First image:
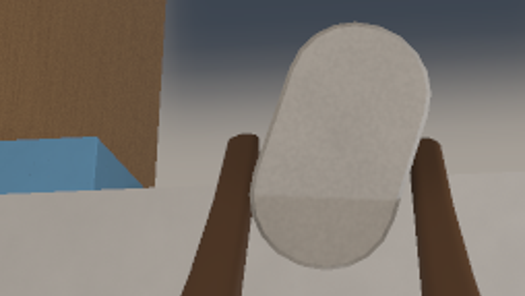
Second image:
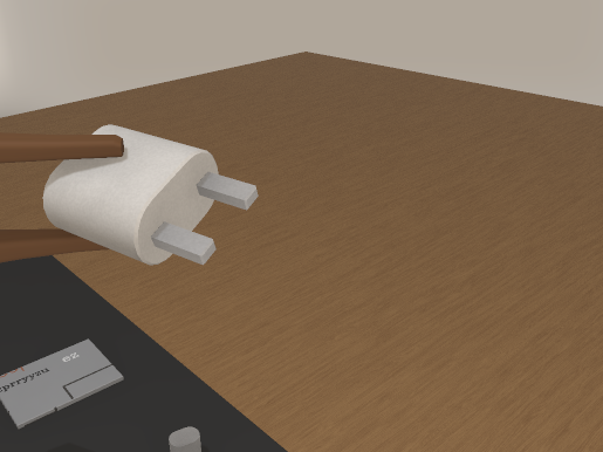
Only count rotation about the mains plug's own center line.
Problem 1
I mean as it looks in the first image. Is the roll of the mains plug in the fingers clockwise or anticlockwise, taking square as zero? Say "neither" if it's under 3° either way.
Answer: clockwise
